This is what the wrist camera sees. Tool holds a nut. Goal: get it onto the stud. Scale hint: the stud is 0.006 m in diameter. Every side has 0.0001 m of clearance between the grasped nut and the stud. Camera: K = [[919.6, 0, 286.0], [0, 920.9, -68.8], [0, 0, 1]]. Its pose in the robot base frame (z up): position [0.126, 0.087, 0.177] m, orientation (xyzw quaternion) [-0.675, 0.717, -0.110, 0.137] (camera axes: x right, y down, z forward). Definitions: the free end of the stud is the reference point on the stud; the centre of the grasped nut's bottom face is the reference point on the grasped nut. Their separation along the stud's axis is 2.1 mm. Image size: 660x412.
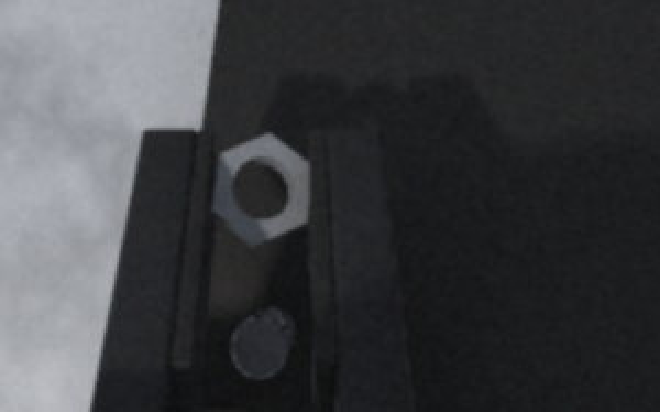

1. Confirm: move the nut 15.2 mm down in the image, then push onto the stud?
No. Tilt the nut's back end 8° left and 2° down in the image, pivoting on its leading end. Then make that move, and slide it straight on.
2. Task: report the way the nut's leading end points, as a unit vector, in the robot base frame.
[-0.03, 0.14, -0.99]
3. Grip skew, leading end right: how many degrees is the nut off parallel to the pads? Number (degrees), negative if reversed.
-6
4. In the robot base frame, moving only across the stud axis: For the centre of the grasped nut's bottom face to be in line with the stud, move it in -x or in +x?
-x
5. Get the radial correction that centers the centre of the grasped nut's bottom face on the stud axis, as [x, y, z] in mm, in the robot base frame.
[-15.2, 0.8, 0.0]
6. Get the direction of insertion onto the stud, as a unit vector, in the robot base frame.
[0.00, 0.00, -1.00]
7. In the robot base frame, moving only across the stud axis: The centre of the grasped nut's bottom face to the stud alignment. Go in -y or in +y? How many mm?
+y, 0.8 mm
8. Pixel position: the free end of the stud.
[259, 347]
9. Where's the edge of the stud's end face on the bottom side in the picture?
[258, 378]
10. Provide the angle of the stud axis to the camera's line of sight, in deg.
6°
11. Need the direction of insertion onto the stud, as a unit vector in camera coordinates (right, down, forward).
[0.05, 0.34, 0.94]
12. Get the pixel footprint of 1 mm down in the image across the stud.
10.6
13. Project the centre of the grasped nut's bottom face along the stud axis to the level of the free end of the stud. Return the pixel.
[261, 194]
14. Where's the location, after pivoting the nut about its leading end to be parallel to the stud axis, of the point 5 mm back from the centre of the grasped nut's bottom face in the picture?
[255, 189]
